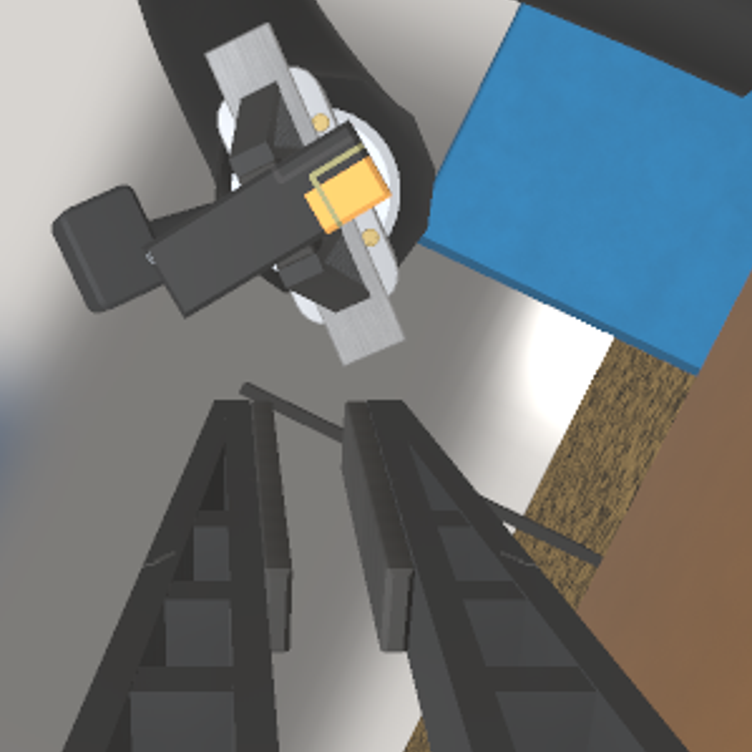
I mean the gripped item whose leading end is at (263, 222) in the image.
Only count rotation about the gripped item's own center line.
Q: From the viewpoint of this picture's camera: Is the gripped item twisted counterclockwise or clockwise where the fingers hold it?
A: counterclockwise
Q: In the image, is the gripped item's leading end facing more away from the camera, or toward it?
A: toward
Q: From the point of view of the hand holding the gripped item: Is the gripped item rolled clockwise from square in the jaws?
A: yes
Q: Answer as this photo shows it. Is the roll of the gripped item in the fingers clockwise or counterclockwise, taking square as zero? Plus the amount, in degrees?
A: counterclockwise, 6 degrees
